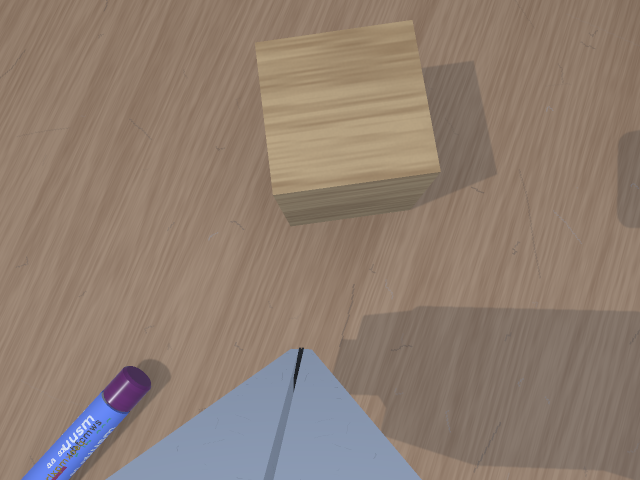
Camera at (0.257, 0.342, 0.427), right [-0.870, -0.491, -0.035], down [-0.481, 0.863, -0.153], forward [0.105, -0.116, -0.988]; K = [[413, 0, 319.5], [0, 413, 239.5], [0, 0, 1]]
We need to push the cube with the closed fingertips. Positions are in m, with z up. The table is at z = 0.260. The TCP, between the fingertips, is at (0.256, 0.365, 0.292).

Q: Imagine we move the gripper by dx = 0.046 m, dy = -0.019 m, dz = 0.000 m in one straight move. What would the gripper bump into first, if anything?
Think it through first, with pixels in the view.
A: Path of the gripper's tip: (301, 368) to (211, 246)
Height above the table: 0.032 m to 0.032 m
Nothing is in the way.
Answer: Nothing

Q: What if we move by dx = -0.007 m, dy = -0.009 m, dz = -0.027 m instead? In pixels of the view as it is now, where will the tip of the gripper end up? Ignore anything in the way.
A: (333, 345)

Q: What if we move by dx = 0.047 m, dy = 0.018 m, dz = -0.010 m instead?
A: (161, 340)
